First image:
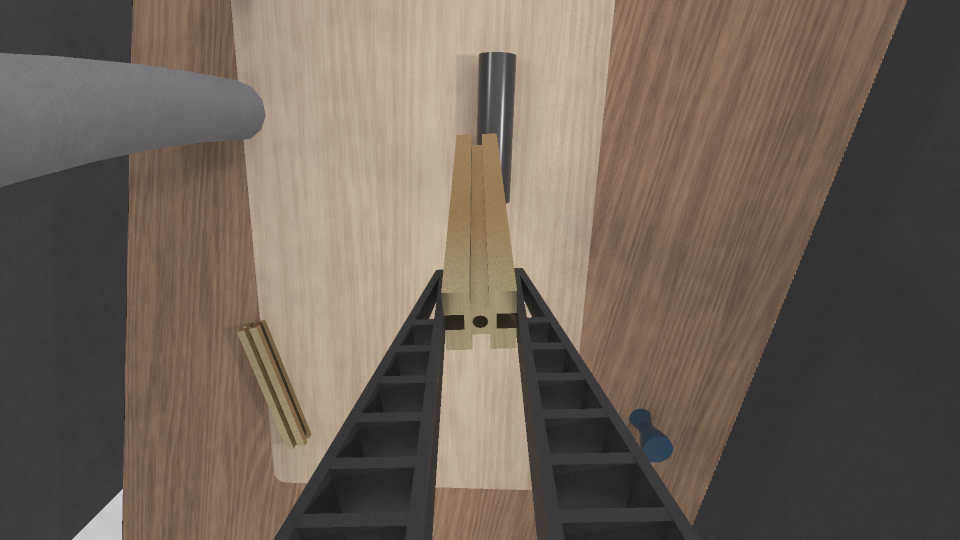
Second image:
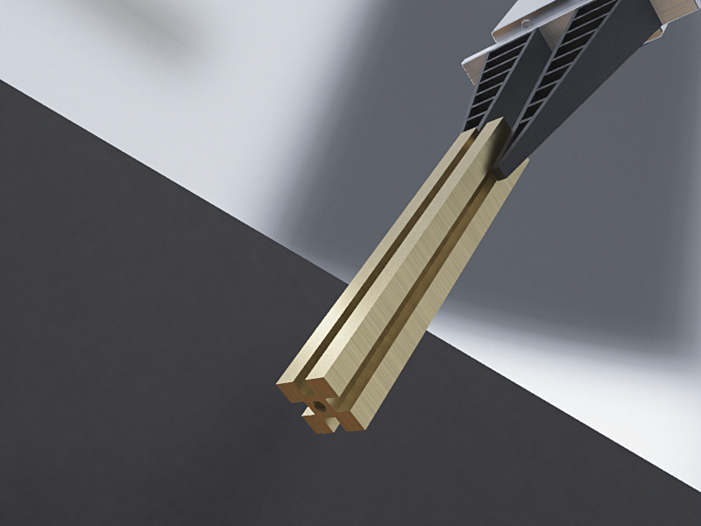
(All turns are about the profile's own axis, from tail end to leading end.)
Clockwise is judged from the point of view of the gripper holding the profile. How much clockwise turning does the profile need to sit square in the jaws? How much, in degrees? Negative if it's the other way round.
1
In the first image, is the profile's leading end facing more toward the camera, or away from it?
away
